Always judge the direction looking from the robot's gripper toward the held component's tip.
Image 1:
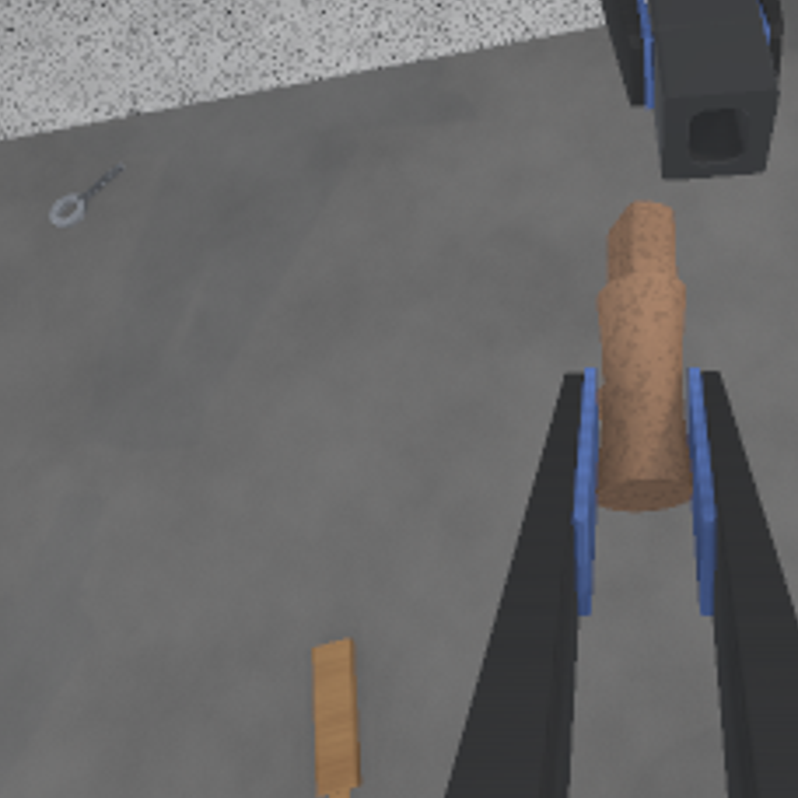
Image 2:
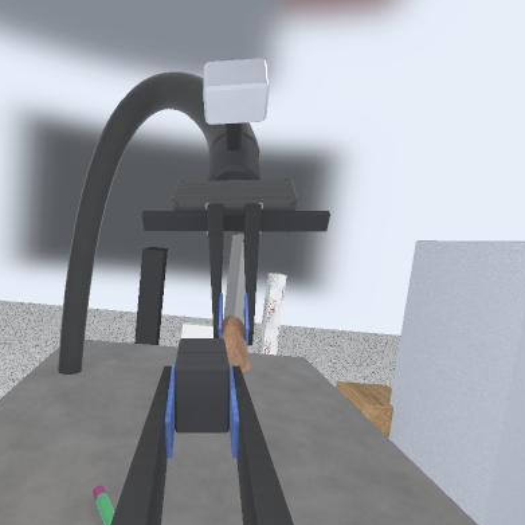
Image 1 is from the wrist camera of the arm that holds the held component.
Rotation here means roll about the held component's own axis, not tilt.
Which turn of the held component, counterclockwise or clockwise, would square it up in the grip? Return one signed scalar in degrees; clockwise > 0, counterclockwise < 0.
-23

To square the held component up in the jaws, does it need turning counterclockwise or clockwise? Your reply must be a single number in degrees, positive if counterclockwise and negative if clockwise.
23
